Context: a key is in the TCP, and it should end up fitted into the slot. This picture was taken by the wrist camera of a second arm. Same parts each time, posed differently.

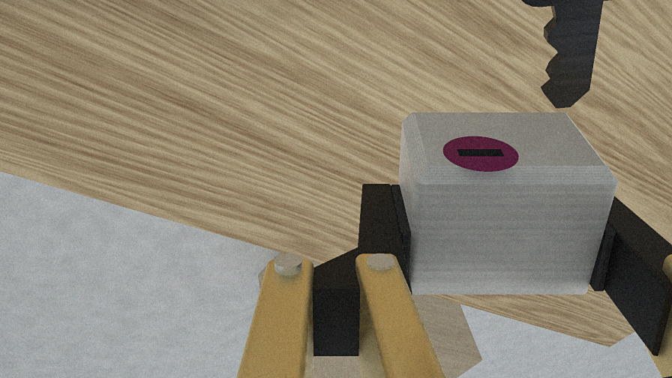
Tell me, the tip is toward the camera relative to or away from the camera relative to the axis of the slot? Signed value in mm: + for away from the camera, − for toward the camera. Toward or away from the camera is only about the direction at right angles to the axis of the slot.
-0.3
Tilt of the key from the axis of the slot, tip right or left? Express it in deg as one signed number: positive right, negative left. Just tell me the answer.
4
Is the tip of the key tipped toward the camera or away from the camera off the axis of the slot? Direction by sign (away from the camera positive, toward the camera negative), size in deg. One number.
6
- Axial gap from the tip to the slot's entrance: 11.7 mm

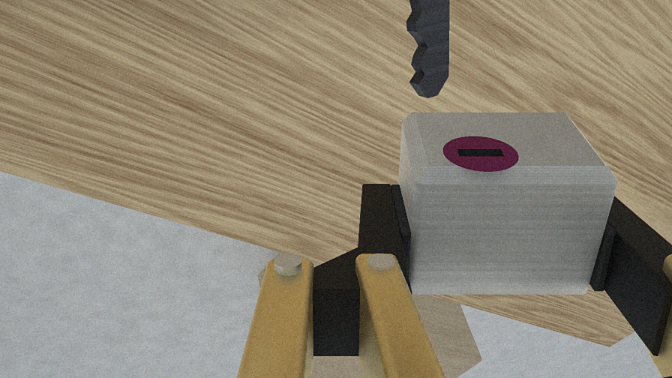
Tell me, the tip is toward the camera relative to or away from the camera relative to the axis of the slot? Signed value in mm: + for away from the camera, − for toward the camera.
0.6
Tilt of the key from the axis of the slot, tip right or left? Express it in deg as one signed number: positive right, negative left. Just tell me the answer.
5
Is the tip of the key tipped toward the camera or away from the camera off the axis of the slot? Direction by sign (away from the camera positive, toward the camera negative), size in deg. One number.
-6
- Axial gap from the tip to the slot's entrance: 10.3 mm
